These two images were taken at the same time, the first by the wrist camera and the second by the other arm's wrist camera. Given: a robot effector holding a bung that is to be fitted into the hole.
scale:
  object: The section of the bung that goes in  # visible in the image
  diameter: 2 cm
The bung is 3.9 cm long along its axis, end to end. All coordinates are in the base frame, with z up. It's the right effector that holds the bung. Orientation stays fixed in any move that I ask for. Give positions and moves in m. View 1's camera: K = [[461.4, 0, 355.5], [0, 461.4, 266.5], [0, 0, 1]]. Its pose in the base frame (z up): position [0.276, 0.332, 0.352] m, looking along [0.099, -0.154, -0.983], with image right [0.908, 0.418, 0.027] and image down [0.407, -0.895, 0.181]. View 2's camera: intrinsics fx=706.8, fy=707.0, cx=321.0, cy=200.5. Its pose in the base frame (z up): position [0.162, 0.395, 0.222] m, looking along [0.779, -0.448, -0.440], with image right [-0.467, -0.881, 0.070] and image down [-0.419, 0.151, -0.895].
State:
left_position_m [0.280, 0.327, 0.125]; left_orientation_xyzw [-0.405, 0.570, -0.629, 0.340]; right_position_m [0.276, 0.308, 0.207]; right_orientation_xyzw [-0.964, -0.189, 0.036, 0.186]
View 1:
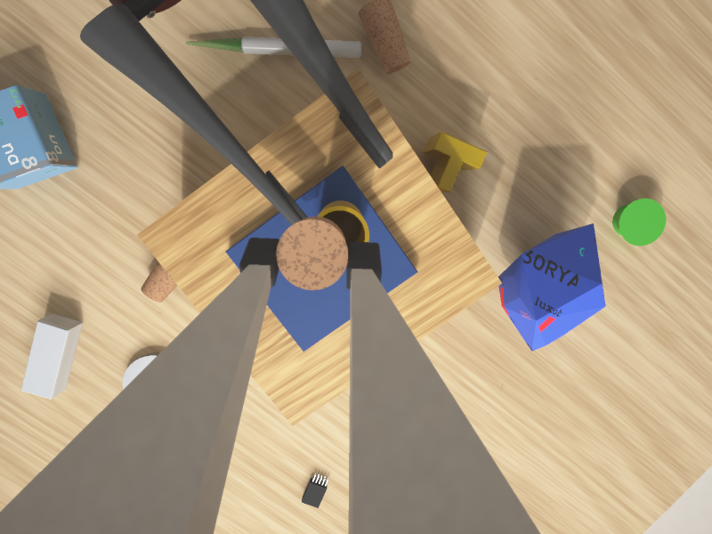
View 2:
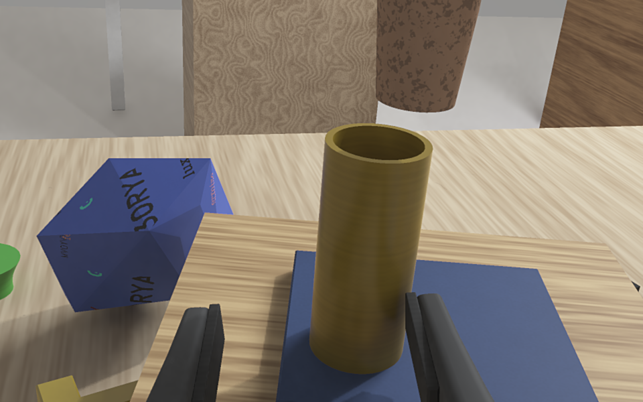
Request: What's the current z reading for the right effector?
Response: 0.207

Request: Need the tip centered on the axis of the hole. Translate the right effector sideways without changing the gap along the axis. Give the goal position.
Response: [0.283, 0.311, 0.207]
